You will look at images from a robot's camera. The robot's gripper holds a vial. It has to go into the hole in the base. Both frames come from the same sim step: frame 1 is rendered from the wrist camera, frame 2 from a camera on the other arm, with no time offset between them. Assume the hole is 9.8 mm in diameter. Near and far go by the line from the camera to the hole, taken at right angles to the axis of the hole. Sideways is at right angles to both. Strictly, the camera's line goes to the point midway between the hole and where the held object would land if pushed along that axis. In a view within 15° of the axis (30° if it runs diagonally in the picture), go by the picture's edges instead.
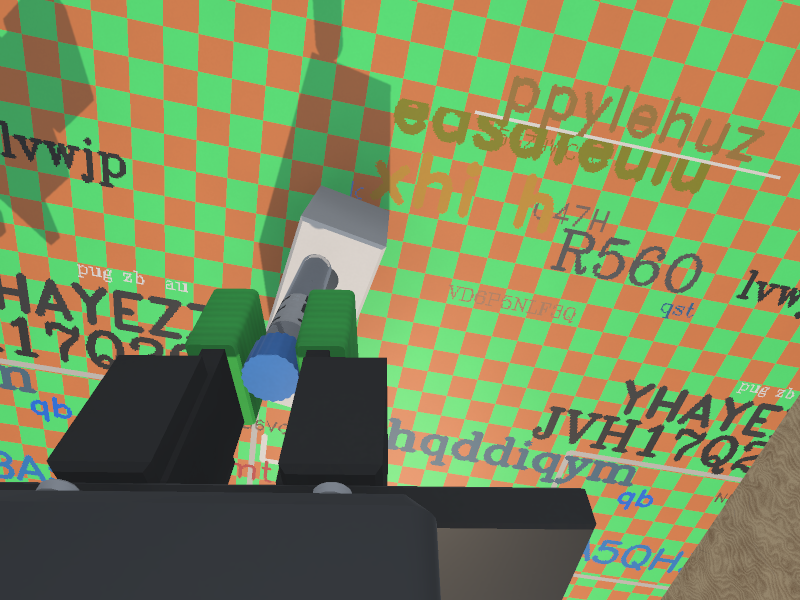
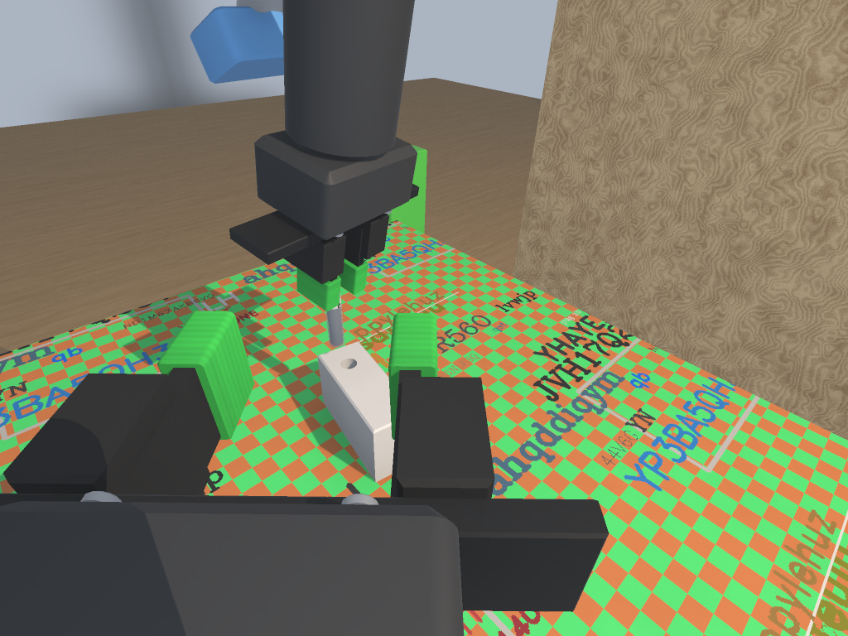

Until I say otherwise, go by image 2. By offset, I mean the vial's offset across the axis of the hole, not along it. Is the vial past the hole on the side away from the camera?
Yes
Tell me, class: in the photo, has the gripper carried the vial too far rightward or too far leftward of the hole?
It has carried it too far leftward.
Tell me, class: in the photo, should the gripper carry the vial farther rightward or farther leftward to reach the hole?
It should carry it farther rightward.
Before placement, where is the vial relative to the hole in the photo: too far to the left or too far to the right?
It's too far to the left.
